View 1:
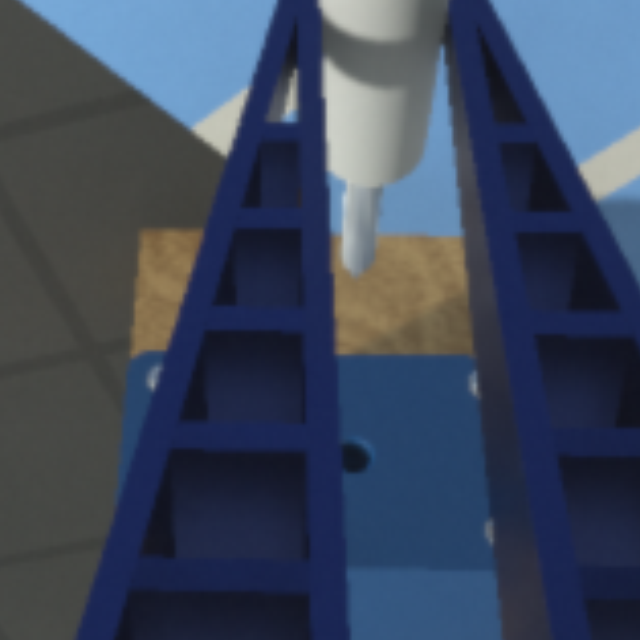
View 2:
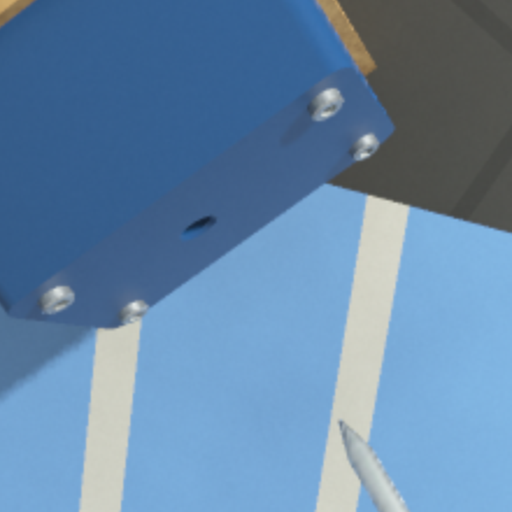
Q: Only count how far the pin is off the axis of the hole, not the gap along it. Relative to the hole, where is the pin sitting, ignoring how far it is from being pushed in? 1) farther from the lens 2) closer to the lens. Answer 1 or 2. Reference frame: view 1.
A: 1
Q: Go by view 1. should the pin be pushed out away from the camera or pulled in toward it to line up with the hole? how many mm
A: pulled in toward the camera, 2.1 mm
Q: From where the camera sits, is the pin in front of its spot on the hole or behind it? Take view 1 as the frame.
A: behind
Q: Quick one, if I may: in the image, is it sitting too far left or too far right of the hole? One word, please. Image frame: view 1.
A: left
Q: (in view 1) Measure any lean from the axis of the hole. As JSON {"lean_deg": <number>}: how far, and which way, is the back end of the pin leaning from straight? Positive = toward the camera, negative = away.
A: {"lean_deg": 18.6}
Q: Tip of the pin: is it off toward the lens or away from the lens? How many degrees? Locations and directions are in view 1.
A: Away from the lens, 18.6°
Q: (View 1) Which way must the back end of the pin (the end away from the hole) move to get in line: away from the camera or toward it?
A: Away from the camera
